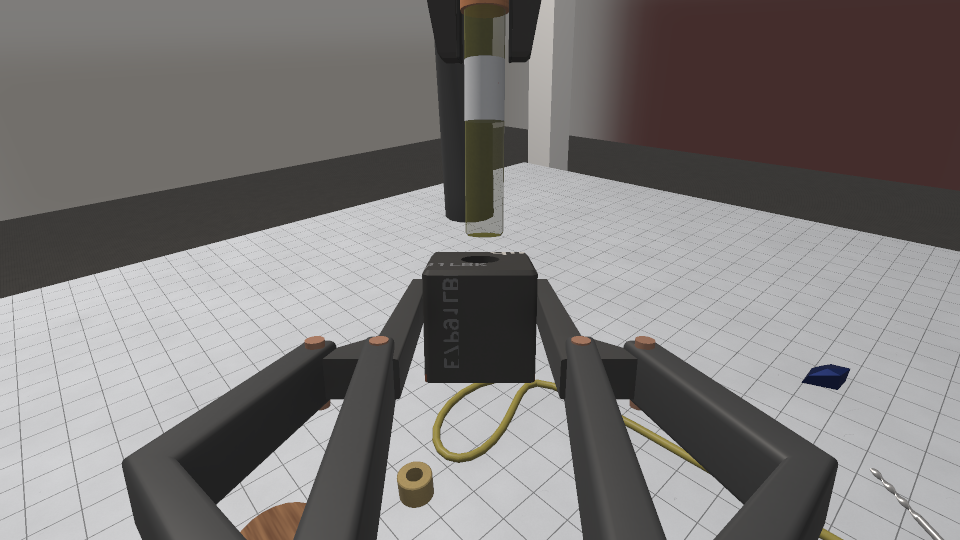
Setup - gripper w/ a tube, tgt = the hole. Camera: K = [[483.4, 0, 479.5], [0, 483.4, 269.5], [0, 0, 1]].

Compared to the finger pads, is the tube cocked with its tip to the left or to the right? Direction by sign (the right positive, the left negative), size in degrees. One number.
0
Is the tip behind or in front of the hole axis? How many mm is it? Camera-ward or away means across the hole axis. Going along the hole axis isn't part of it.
in front, 5 mm
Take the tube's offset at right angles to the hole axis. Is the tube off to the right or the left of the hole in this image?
The right
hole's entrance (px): (480, 259)
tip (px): (484, 235)
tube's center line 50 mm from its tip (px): (484, 79)
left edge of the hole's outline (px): (461, 259)
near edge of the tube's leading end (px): (484, 237)
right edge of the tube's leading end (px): (501, 235)
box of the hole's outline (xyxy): [461, 255, 499, 263]
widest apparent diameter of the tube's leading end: 34 px
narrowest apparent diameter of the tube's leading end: 5 px
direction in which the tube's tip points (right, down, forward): [0.00, 0.98, 0.21]
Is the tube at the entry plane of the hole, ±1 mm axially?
no
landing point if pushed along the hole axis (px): (484, 262)
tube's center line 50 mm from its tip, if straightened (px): (484, 79)
